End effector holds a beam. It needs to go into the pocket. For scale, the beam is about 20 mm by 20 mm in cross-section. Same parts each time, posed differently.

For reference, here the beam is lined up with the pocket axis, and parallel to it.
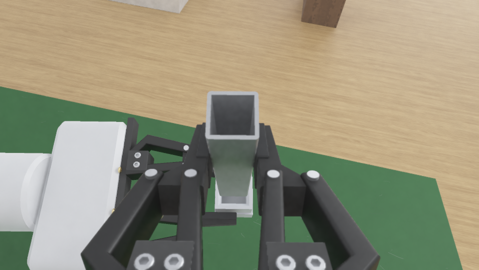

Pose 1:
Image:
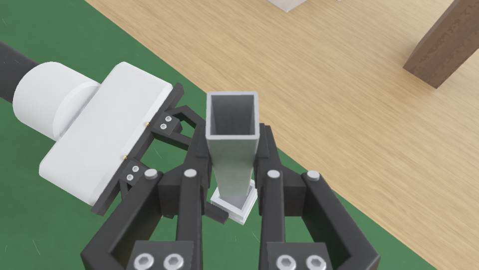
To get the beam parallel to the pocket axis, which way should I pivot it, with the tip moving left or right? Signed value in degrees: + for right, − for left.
0
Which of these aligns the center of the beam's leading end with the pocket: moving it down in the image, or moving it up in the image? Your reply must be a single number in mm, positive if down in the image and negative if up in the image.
1.8
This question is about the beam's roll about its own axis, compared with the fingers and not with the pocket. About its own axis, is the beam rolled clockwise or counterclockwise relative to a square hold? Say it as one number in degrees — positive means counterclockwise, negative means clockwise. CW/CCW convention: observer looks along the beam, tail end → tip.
1
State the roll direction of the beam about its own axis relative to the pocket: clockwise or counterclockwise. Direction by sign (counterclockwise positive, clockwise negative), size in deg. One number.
28

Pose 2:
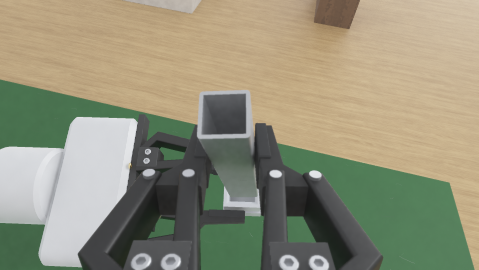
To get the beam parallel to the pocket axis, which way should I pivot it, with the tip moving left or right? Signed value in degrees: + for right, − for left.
-4
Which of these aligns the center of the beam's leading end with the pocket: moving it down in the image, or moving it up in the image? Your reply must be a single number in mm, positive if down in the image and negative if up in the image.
-2.0
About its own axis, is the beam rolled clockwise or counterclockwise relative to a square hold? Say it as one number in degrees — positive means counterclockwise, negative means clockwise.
0
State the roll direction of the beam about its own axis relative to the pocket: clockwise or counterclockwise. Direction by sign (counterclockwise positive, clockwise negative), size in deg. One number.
2

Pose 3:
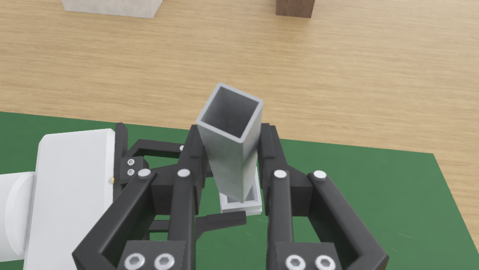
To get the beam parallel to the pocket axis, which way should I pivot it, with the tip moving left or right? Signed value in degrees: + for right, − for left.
-2
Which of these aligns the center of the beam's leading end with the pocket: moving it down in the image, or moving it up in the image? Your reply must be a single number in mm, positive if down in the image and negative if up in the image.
-0.4
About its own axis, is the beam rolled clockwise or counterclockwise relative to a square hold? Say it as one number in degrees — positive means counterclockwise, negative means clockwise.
-26
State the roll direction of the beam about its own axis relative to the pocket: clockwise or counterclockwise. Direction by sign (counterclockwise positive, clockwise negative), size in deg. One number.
-33

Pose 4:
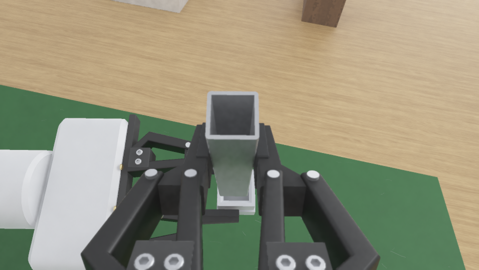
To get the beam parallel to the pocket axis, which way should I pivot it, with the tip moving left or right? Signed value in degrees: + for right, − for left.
0
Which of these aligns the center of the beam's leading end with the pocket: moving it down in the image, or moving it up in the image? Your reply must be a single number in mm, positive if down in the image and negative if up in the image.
-1.8
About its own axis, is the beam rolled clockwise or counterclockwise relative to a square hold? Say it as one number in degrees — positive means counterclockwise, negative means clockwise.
0
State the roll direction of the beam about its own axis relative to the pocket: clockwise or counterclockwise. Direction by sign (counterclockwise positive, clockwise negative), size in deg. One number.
0

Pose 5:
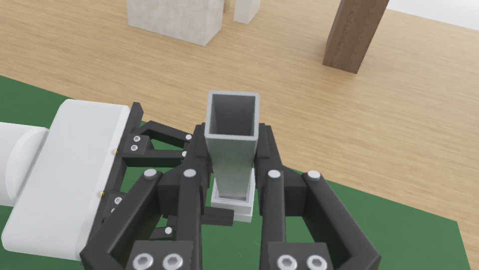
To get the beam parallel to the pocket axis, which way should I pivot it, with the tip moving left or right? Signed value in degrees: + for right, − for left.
0
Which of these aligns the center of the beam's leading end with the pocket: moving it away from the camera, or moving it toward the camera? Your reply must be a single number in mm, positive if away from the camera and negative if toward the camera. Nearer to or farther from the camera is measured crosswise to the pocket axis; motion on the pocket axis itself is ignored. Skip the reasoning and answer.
0.0
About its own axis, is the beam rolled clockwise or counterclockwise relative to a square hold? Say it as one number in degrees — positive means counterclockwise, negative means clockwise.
-3
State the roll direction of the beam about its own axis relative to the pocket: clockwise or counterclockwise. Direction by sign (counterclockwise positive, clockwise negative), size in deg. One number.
4

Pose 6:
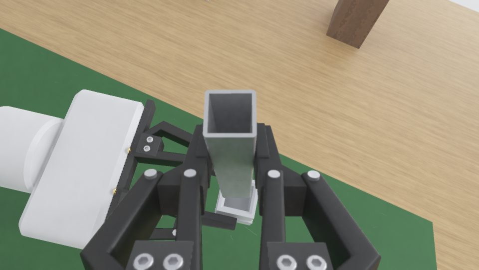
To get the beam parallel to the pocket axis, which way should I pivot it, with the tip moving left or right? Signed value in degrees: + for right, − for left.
-6
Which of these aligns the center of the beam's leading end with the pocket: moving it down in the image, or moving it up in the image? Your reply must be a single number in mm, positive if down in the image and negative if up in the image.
4.2
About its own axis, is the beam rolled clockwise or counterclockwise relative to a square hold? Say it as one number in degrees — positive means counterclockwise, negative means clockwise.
0
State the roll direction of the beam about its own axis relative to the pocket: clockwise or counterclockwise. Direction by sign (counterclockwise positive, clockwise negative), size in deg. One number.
11

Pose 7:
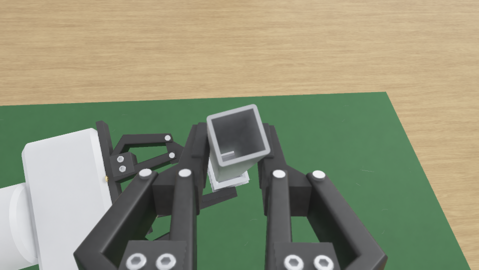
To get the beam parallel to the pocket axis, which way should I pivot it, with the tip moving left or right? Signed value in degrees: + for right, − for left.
-1
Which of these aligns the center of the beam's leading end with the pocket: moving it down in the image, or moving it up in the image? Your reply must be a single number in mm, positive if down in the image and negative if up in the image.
-0.9
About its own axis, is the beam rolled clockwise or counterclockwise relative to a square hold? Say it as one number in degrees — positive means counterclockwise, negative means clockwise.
17
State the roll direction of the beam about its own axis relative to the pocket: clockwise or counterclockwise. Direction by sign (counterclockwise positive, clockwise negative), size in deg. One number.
0
